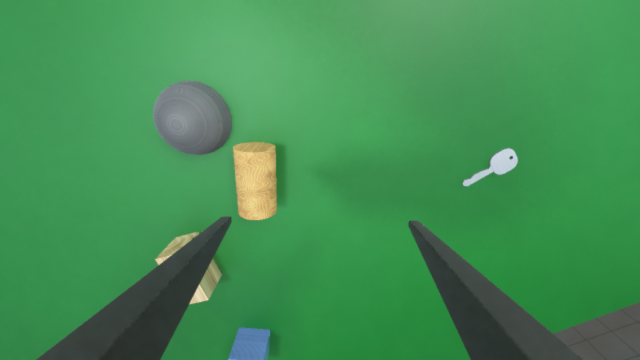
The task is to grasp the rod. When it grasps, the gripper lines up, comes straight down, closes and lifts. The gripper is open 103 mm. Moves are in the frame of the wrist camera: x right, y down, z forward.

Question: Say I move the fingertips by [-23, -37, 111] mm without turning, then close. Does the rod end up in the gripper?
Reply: No

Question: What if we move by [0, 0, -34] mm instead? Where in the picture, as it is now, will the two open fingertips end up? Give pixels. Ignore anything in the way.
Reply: [204, 231] and [435, 236]

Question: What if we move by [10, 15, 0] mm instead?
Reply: [248, 245] and [425, 249]
